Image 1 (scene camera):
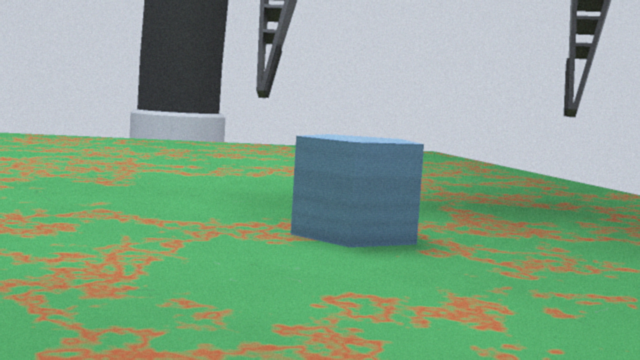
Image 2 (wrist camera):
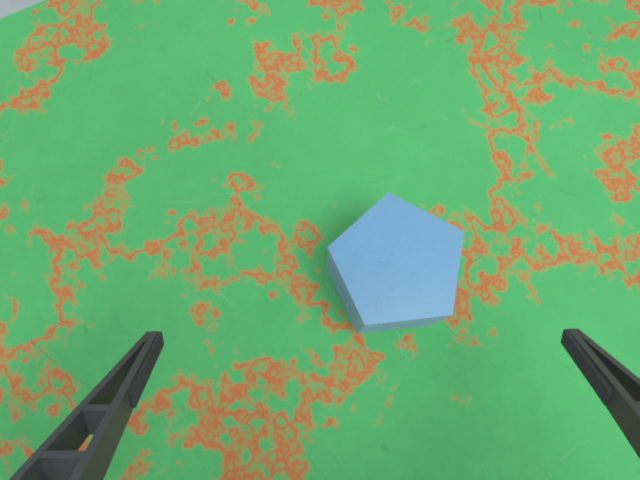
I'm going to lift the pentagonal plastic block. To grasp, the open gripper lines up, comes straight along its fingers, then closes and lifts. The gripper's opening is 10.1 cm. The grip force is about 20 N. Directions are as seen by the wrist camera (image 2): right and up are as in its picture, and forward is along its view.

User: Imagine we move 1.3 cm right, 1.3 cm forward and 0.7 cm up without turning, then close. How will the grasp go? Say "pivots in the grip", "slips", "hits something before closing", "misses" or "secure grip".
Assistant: slips
